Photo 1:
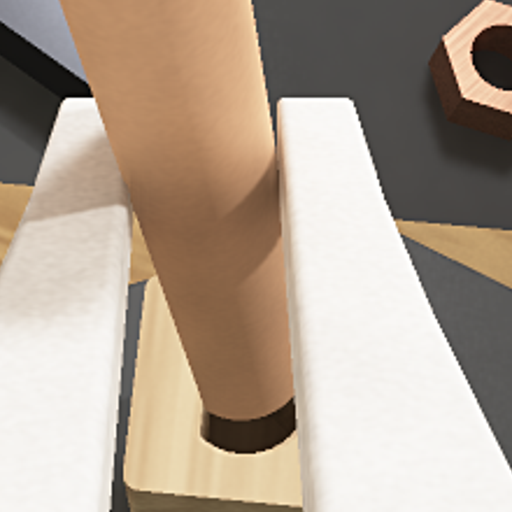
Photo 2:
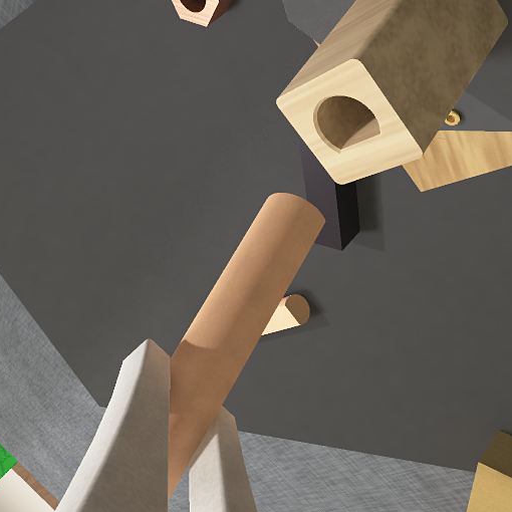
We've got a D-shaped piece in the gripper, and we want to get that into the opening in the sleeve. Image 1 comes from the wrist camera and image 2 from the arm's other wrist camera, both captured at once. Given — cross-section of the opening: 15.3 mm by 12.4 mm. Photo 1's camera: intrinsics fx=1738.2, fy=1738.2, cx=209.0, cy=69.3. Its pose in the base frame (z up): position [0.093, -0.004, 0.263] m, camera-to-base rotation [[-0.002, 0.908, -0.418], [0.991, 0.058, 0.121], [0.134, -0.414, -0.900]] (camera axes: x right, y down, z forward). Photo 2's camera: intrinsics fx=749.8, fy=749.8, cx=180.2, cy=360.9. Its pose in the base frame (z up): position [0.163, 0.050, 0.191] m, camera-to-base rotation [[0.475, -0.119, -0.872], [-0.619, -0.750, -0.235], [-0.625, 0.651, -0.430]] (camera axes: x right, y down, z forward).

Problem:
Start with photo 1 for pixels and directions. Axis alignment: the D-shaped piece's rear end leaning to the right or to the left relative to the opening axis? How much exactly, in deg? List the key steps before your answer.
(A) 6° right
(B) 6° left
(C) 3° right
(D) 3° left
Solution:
Tip at (242, 355)
50 mm back along its center line: (185, 141)
If it were straight, that would be at (253, 168)
The difference has a component of 68.1 px to the left
At about 13.21 px/mm, that's 68.1 / 13.21 = 5.2 mm
Its rear end leans asin(5.2 / 50) = 6° that way, so its tip points to the right
Answer: B

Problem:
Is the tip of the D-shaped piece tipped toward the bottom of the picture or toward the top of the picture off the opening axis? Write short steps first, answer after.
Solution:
Tip at (242, 355)
50 mm back along its center line: (185, 141)
If it were straight, that would be at (253, 168)
The difference has a component of 28.4 px toward the top of the picture
At about 12.21 px/mm, that's 28.4 / 12.21 = 2.3 mm
Its rear end leans asin(2.3 / 50) = 3° that way, so its tip points toward the bottom of the picture
Answer: Down

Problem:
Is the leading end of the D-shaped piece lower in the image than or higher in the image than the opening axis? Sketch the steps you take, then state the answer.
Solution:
Tip at (242, 355), opening at (244, 388)
Gap along the axis ≈ 30.3 mm
Pushed straight in, it lands at (238, 428)
Its miss has a component of 40.1 px toward the bottom of the picture
Scale that way ≈ 8.39 px/mm
Offset = 40.1 / 8.39 = 4.8 mm
Answer: Lower

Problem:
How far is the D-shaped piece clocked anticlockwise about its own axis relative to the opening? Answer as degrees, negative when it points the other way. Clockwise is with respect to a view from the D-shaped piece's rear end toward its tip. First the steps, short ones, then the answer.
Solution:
Across its tip, its midline runs from (191, 357) to (294, 353)
Matched to the opening, that would run from (191, 352) to (294, 358)
So it's rolled about 6° anticlockwise
Answer: +6

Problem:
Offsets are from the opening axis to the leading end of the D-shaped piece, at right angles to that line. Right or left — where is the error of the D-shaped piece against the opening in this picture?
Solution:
Left

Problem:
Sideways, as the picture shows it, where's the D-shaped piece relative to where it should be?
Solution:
Too far left
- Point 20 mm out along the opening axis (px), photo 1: (247, 339)
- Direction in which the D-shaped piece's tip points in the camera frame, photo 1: [0.10, 0.47, 0.88]
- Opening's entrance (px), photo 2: (346, 127)
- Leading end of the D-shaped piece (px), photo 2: (295, 216)
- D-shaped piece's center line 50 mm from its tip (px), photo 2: (173, 426)
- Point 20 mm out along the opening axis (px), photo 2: (303, 186)
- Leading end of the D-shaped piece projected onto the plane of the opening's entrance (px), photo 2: (363, 121)

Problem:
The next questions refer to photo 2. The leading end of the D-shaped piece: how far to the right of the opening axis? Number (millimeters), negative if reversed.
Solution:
+2.3
